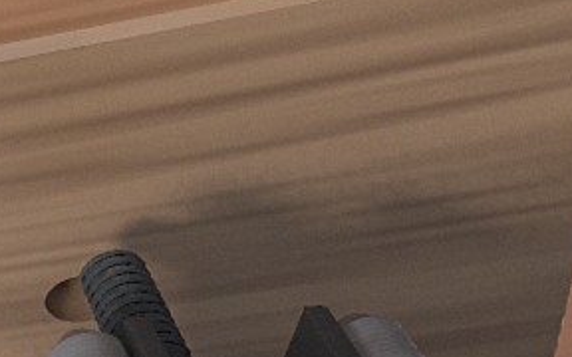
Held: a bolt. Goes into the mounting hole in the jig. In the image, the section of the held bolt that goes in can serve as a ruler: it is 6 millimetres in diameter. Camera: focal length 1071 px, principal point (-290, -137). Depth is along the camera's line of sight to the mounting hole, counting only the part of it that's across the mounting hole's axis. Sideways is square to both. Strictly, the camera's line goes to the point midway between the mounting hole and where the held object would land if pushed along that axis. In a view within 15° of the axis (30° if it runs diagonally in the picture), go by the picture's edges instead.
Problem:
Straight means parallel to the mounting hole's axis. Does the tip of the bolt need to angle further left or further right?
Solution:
Further right

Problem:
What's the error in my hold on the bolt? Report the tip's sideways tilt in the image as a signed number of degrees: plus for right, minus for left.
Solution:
-5°

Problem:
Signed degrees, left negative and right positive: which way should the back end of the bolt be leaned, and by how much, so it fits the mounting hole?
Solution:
-5°

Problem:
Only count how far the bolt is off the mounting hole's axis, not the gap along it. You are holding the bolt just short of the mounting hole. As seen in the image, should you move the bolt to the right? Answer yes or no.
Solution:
No

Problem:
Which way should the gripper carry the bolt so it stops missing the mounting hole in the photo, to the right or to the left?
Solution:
It should carry it to the left.

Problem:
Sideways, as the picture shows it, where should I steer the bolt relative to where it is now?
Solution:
Further left

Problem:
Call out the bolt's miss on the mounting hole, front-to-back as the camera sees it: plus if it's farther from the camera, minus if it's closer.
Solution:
-12 mm

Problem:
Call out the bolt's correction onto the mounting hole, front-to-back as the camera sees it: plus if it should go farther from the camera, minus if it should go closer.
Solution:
+12 mm

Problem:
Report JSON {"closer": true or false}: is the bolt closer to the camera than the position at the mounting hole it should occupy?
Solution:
{"closer": true}
